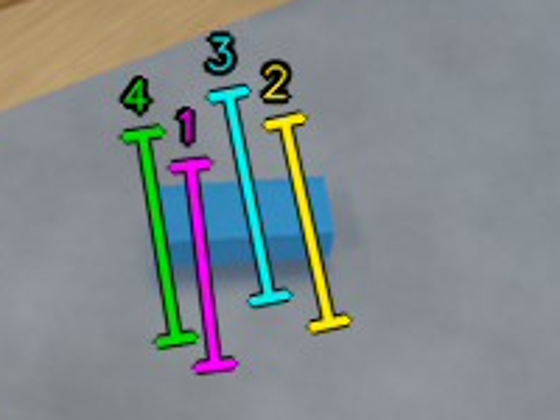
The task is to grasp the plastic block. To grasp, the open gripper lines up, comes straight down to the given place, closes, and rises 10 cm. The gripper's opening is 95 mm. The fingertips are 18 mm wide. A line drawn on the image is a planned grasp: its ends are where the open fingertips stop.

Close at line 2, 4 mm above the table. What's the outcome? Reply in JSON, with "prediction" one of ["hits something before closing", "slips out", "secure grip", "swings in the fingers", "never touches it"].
{"prediction": "secure grip"}
